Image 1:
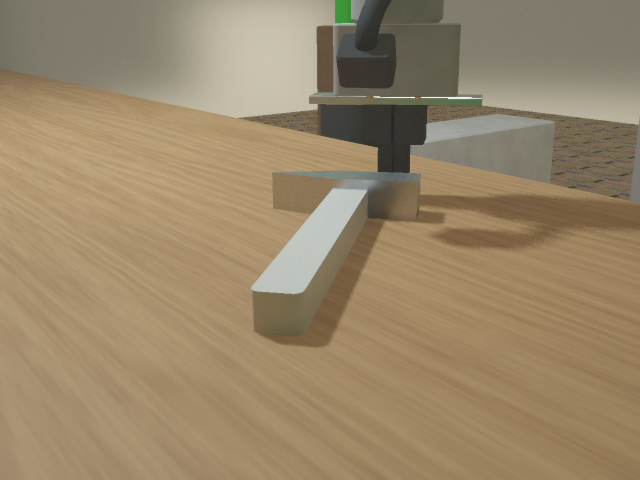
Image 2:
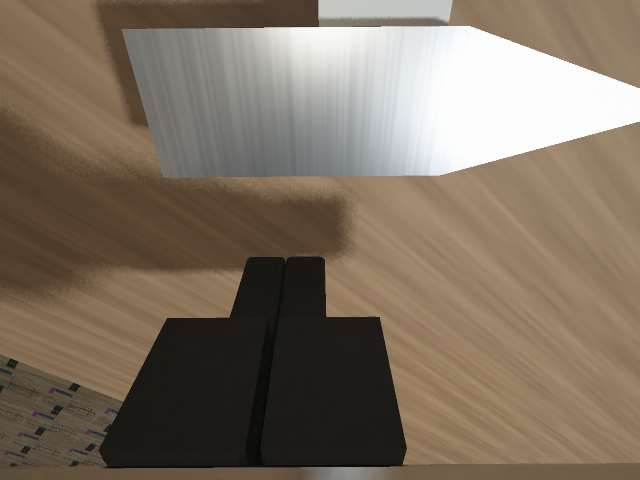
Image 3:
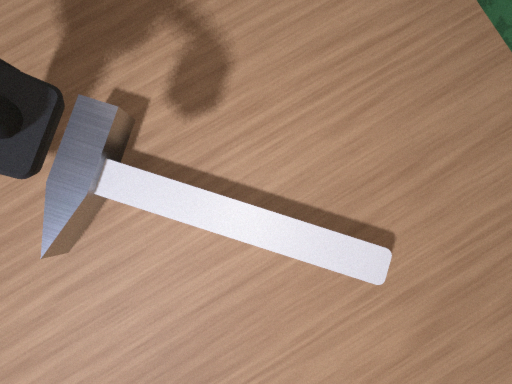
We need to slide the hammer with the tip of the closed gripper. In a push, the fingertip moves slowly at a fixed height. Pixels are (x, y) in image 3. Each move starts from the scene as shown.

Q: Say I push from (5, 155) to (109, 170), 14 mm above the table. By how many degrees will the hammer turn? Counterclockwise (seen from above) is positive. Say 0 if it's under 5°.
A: 0

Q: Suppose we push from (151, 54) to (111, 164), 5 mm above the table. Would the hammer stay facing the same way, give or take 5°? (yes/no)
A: yes

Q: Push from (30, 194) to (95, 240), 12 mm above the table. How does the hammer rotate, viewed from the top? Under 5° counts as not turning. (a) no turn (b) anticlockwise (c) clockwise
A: b

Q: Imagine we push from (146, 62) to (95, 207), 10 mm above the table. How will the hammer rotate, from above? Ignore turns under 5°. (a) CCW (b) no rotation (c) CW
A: b

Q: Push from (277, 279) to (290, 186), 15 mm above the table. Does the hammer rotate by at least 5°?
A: Yes.

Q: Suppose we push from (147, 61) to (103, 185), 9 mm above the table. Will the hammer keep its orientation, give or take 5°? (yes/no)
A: yes

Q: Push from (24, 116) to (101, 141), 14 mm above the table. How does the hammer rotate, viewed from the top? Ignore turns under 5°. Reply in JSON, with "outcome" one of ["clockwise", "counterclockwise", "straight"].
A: {"outcome": "clockwise"}

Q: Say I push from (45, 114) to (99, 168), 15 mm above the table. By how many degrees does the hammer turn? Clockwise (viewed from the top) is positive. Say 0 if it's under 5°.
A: 0

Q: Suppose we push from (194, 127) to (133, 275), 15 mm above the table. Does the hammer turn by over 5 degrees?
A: Yes
